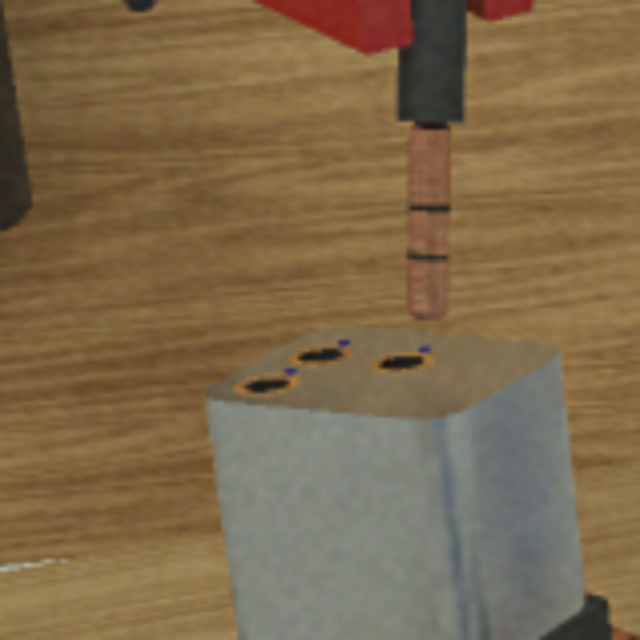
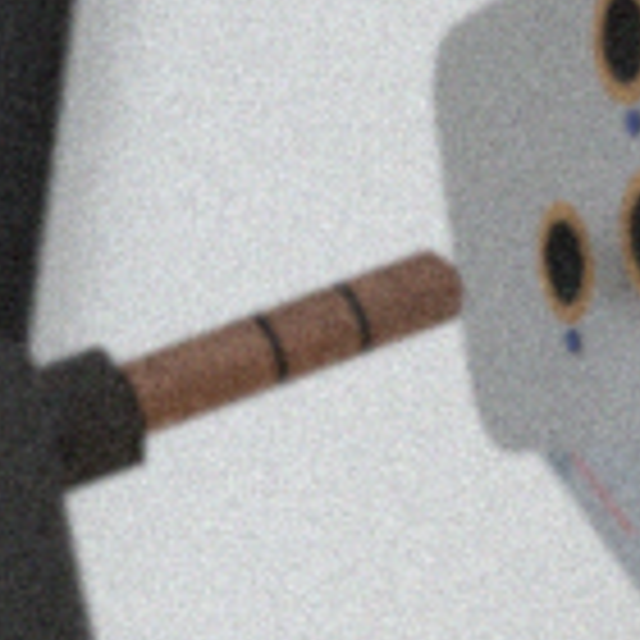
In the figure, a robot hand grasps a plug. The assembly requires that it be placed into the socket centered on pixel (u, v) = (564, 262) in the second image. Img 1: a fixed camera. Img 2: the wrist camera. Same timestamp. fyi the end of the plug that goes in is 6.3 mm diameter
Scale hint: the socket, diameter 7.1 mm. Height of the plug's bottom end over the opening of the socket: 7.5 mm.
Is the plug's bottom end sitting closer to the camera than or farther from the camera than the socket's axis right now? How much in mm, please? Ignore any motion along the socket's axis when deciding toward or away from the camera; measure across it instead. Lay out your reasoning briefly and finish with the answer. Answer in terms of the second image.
The second image: leading end at (450,281), socket at (564,262)
The first image: leading end at (427,318), socket at (402,363)
Let g be the gap along the axis, d the offset away from the second image's camera, and s the offset downward in the second image
s ≈ 0.7 mm
In the second image it looks 9.1 mm out along the axis: 0.91 g + 0.42 d = 9.1
In the first image it looks 4.6 mm across the axis (right is positive): 0.77 d + 0.64 s = 4.6
Solving: g = 7.5 mm, d = 5.4 mm
Final answer: 5.4 mm farther
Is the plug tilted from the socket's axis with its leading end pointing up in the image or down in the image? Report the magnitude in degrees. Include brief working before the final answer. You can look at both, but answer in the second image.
Leading end at (450,281)
30 mm back along its center line: (119,405)
If it were straight, that would be at (95,312)
The difference has a component of 94.0 px down in the image
At about 12.39 px/mm, that's 94.0 / 12.39 = 7.6 mm
Its tail end leans asin(7.6 / 30) = 15° that way, so its leading end points up in the image
Final answer: 15° up
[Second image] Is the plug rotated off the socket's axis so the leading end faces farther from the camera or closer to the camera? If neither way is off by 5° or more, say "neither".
neither
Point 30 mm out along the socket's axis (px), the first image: (379,175)
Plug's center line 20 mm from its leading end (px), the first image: (429,187)
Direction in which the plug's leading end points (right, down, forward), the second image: [0.93, -0.33, 0.15]
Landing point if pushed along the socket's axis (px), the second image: (536,273)
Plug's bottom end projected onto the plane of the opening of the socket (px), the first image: (432,365)
